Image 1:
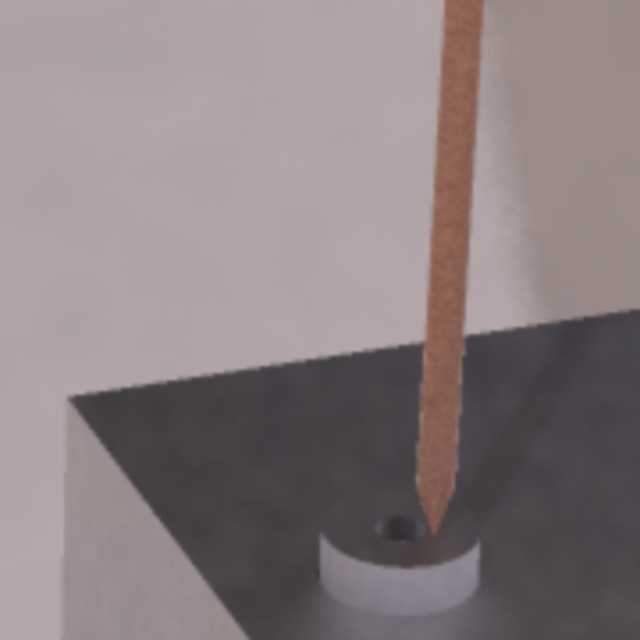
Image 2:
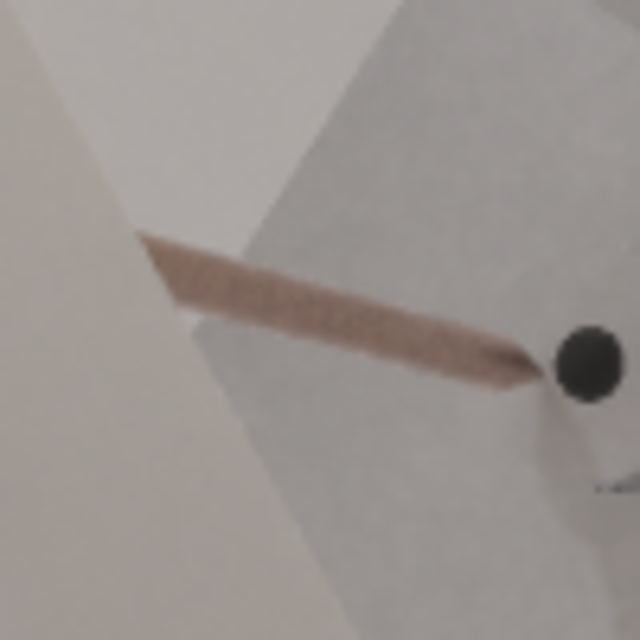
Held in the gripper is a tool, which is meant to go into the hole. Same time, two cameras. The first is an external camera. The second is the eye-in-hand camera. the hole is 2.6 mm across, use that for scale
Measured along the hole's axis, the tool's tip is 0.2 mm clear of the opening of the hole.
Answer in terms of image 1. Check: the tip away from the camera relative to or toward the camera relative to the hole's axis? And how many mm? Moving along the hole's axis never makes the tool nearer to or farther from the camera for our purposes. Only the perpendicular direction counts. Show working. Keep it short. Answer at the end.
Image 1: tip at (432, 532), hole at (401, 528)
Image 2: tip at (541, 375), hole at (589, 364)
Let g be the gap along the axis, d the offset away from image 1's camera, and s the offset to the right in image 1
s ≈ 1.6 mm
In image 1 it looks -0.1 mm out along the axis: 0.87 g + 0.49 d = -0.1
In image 2 it looks 1.5 mm out along the axis: 0.45 g - 0.6 d + 0.67 s = 1.5
Solving: g = 0.2 mm, d = -0.6 mm
Answer: Toward, 0.6 mm
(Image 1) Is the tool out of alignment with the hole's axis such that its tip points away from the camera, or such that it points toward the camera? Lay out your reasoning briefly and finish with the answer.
Tip at (432, 532)
20 mm back along its center line: (453, 190)
If it were straight, that would be at (450, 178)
The difference has a component of 11.6 px toward the camera
At about 9.02 px/mm, that's 11.6 / 9.02 = 1.3 mm
Its rear end leans asin(1.3 / 20) = 4° that way, so its tip points away from the camera
Answer: Away
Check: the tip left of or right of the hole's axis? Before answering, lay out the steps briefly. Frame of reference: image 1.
Tip at (432, 532), hole at (401, 528)
Gap along the axis ≈ 0.2 mm
Pushed straight in, it lands at (432, 535)
Its miss has a component of 32.0 px right
Scale that way ≈ 19.79 px/mm
Offset = 32.0 / 19.79 = 1.6 mm
Answer: Right
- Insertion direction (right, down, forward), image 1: [-0.03, 0.89, 0.46]
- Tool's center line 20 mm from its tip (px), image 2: (220, 286)
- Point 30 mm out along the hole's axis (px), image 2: (120, 273)
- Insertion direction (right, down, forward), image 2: [0.63, 0.12, 0.77]
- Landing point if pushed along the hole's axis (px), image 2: (543, 375)
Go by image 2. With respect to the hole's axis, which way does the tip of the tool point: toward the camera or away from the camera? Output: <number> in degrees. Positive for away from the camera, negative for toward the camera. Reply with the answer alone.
-3
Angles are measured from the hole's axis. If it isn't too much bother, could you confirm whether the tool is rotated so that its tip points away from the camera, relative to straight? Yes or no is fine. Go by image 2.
No
